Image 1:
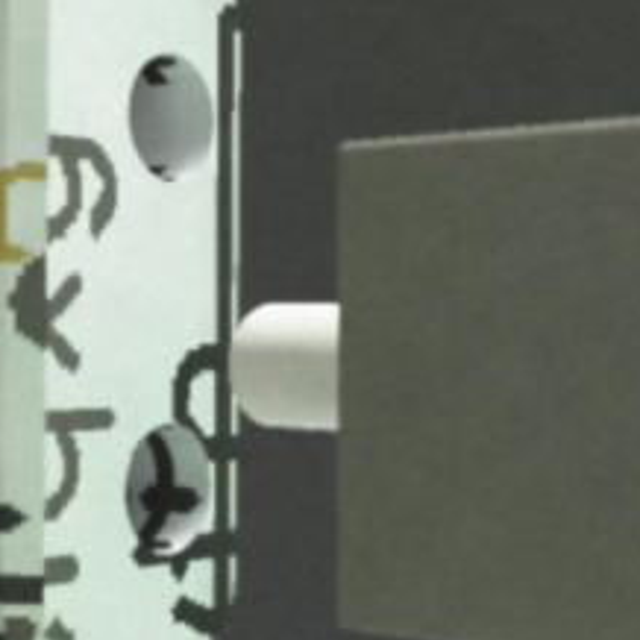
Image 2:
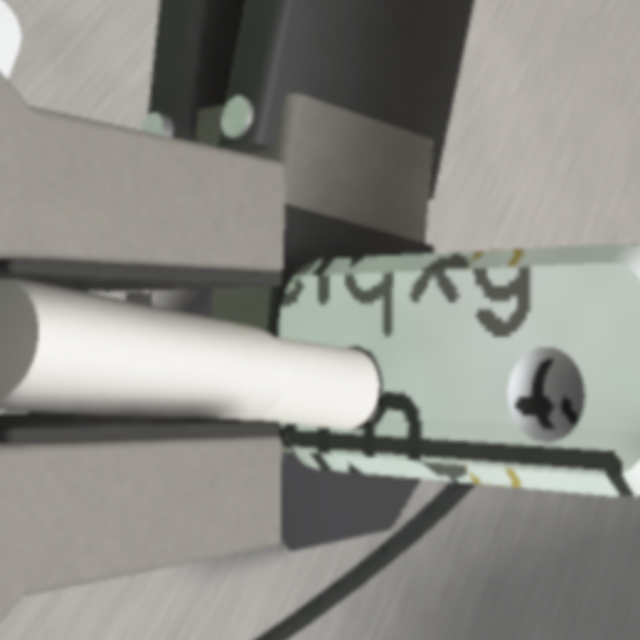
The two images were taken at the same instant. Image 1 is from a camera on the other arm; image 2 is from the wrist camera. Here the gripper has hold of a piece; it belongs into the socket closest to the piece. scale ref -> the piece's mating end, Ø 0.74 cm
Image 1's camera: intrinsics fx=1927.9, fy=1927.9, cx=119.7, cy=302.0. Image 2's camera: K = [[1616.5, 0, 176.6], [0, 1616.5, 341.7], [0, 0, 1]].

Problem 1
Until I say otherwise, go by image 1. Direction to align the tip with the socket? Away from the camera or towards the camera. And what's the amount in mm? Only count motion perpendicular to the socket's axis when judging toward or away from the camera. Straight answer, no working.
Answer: away, 0.7 mm
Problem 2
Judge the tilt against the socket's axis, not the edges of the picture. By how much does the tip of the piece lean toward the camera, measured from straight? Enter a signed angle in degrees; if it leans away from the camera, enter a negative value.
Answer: -6°
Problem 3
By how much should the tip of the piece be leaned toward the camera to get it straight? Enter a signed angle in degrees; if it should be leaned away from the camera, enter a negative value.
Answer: 6°
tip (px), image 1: (268, 365)
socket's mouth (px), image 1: (168, 488)
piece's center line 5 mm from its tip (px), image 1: (329, 367)
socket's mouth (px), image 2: (352, 388)
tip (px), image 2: (351, 389)
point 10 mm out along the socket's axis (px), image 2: (277, 388)
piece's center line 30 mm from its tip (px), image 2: (84, 354)
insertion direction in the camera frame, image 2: [0.78, 0.01, 0.62]
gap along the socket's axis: 8.2 mm
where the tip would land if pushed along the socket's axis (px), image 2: (413, 388)
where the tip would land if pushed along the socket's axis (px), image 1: (168, 362)
